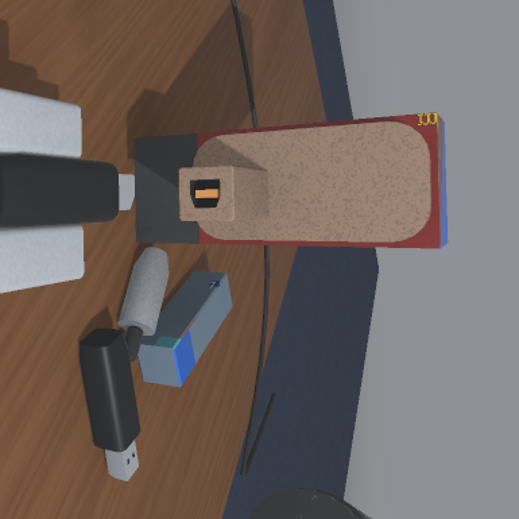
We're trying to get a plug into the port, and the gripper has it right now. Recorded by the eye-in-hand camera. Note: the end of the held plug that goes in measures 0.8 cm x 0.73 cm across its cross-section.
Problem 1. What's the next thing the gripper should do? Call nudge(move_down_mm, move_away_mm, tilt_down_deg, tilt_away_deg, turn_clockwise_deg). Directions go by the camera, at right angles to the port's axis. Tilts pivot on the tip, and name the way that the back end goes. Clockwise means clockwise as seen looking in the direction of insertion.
nudge(-0.2, -0.1, 0, 0, 0)
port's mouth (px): x=205, y=193
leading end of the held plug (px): x=118, y=192
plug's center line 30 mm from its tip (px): x=34, y=191
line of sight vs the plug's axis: 29°
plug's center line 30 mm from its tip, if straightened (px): x=34, y=191
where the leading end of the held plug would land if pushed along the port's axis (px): x=204, y=194
